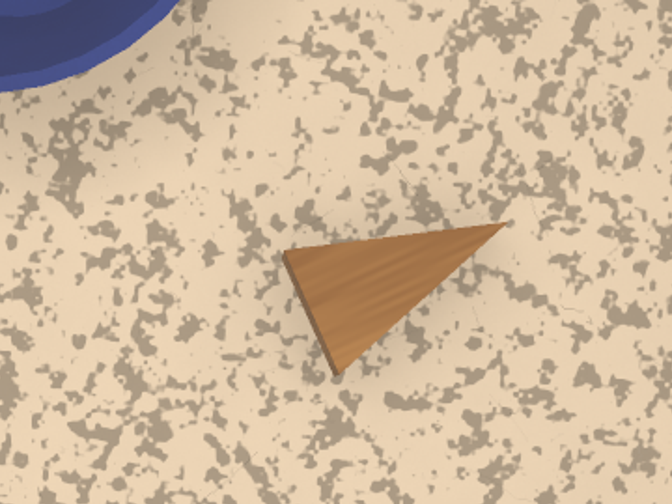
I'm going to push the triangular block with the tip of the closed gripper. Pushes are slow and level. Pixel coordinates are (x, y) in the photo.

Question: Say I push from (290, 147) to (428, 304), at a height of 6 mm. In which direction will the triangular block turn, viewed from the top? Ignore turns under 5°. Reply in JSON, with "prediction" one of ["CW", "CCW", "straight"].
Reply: {"prediction": "CW"}
